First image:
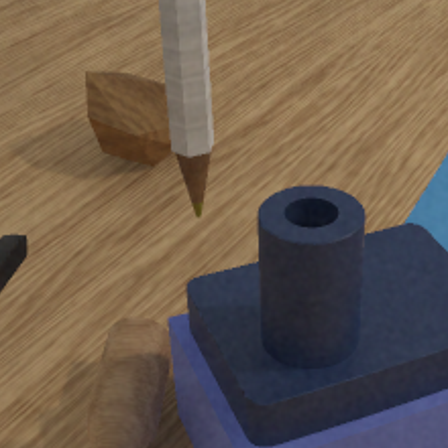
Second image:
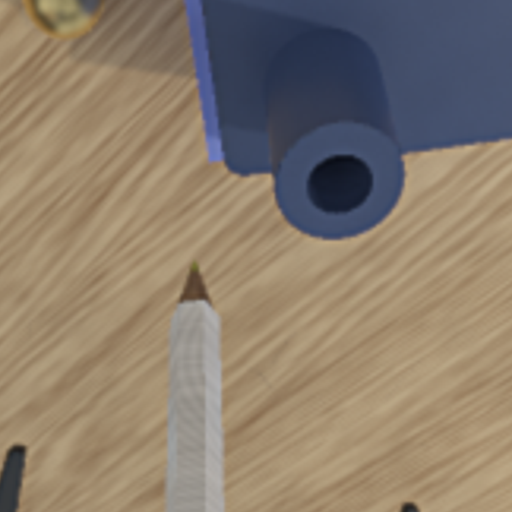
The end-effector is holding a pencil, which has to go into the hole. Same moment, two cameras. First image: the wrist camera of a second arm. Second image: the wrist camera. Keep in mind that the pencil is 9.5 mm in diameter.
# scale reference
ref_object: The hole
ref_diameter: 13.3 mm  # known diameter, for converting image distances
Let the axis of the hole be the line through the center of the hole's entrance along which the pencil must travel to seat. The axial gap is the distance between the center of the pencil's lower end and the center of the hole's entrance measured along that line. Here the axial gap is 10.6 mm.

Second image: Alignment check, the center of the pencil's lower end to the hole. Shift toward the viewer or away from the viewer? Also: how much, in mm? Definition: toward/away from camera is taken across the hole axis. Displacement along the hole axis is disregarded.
toward, 6.9 mm
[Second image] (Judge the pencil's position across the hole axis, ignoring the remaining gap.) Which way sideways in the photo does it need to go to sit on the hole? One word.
right
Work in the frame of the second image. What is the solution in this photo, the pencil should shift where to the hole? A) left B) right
B
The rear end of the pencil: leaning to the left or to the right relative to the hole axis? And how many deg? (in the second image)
left, 1°
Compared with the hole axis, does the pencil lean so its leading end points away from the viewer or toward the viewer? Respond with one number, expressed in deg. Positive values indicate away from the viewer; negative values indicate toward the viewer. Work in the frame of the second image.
0
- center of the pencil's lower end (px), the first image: [198, 217]
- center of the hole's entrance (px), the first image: [311, 212]
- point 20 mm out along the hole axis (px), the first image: [312, 140]
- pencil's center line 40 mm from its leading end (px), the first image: [185, 51]
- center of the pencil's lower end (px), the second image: [194, 262]
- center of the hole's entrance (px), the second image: [339, 184]
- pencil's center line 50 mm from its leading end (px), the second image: [194, 435]
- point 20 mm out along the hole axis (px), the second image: [349, 243]
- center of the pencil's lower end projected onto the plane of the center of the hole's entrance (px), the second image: [194, 232]
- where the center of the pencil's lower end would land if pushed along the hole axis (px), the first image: [201, 255]
